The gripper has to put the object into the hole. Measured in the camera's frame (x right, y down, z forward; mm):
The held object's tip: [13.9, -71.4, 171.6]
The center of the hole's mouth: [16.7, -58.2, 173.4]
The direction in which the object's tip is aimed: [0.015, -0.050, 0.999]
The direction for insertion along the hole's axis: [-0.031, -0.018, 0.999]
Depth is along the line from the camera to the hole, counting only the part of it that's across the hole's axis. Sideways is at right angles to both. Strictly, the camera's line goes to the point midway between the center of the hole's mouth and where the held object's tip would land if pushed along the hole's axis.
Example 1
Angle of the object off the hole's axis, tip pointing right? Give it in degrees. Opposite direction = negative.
2

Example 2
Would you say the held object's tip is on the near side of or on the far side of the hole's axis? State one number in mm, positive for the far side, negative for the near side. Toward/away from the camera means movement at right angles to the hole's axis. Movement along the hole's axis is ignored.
12

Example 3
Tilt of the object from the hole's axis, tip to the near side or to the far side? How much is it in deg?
3° to the far side

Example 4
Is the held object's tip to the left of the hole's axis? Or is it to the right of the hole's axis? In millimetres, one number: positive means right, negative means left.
-7
